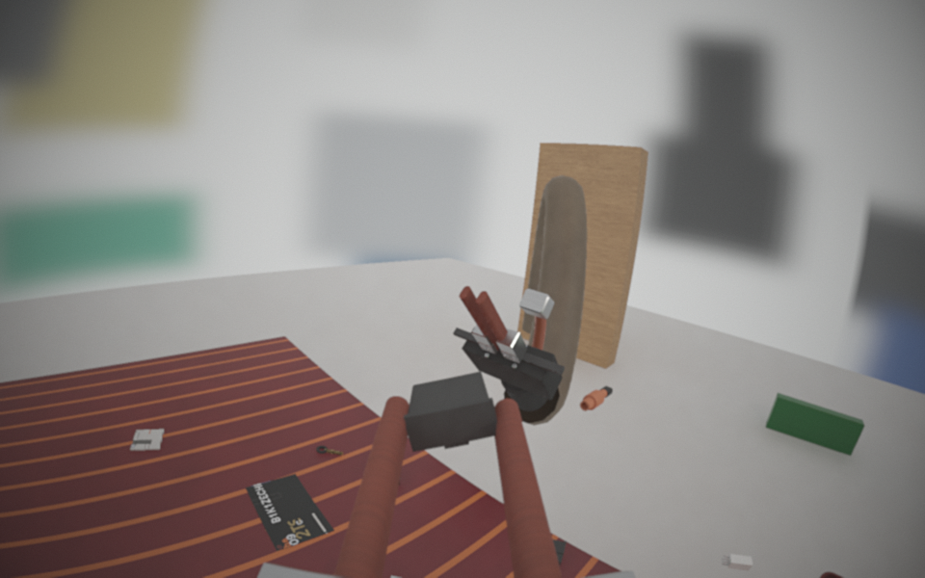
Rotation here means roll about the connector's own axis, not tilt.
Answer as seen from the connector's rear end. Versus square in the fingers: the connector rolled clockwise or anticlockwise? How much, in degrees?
13° anticlockwise

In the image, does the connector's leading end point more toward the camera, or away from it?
away

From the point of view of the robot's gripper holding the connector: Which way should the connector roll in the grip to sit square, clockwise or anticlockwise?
clockwise
